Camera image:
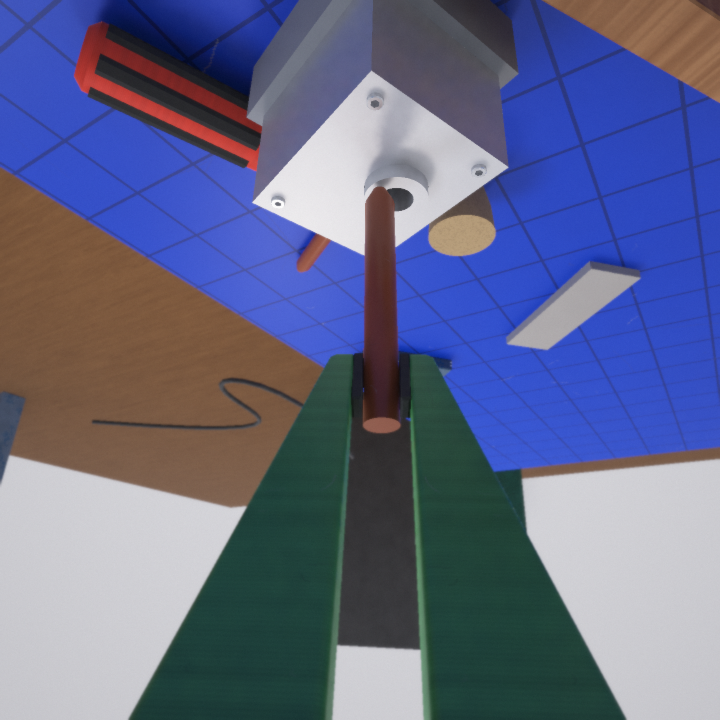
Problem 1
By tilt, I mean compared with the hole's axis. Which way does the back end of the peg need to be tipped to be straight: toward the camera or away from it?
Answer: The back end needs to be tipped away from the camera.
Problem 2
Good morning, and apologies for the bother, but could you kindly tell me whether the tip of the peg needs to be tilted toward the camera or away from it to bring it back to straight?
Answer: Toward
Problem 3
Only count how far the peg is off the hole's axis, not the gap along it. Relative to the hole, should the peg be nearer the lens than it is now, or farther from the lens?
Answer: Farther
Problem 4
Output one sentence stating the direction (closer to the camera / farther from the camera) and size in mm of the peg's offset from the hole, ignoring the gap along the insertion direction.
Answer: The peg is 5 mm closer to the camera.
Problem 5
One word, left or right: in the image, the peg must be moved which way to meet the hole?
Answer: right
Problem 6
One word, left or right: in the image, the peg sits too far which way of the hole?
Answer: left
